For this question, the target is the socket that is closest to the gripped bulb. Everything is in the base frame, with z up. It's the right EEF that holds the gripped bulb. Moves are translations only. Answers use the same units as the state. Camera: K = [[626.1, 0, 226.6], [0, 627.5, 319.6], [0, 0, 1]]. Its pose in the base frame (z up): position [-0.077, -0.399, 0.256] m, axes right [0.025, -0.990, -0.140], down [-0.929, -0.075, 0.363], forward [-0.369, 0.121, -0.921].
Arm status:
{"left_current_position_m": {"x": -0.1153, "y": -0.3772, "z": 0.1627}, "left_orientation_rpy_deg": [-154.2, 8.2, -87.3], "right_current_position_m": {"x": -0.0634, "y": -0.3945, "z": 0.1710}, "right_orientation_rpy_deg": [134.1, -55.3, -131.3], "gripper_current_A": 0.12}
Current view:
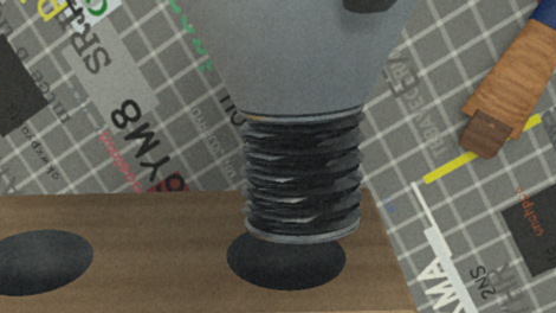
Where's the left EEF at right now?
{"x": -0.1153, "y": -0.3772, "z": 0.1627}
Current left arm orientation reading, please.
[-154.2, 8.2, -87.3]
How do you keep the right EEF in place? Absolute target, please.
{"x": -0.0634, "y": -0.3945, "z": 0.1710}
